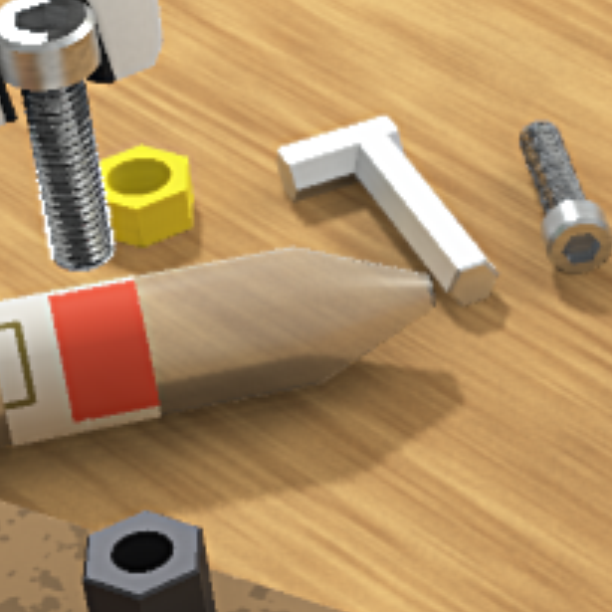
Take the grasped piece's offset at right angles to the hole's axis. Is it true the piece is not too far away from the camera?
No

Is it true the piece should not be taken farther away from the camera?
Yes
